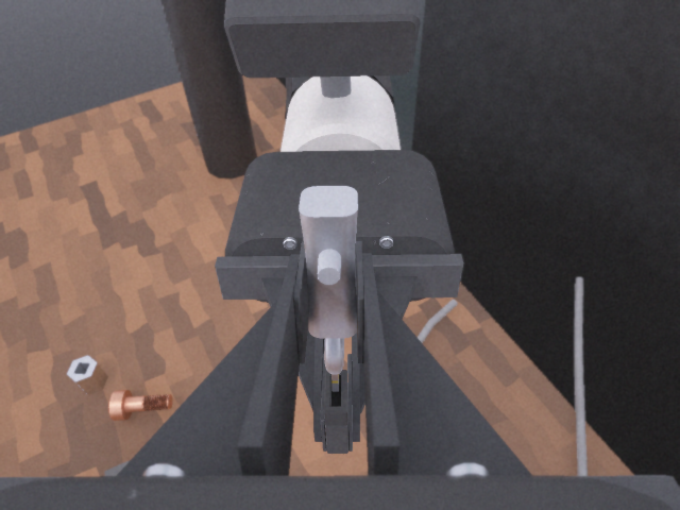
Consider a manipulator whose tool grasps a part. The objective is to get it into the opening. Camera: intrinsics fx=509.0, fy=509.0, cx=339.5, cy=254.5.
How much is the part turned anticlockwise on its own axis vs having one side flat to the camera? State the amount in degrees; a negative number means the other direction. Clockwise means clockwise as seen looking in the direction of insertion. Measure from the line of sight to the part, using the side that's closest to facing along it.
-3
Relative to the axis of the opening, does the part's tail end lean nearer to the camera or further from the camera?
Further
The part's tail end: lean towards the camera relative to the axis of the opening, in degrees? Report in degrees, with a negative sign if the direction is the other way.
-6
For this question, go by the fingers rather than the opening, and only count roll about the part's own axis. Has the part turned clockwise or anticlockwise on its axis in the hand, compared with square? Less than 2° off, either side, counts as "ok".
ok
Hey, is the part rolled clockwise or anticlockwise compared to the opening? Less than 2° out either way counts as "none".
none
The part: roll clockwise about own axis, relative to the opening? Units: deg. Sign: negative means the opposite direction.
0
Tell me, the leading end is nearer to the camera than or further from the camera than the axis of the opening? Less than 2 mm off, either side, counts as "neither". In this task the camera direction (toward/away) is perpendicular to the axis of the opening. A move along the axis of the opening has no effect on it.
Further
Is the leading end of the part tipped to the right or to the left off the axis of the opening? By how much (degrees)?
0°
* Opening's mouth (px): (335,389)
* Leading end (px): (335,378)
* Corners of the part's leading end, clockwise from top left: (333,367), (339,367), (338,391), (332,391)
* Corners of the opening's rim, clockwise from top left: (331,374), (341,374), (340,406), (330,406)
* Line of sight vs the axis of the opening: 32°
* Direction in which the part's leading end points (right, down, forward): [0.02, 0.80, 0.60]
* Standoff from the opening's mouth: 0.6 mm
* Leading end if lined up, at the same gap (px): (335,388)
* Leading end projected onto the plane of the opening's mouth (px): (335,380)
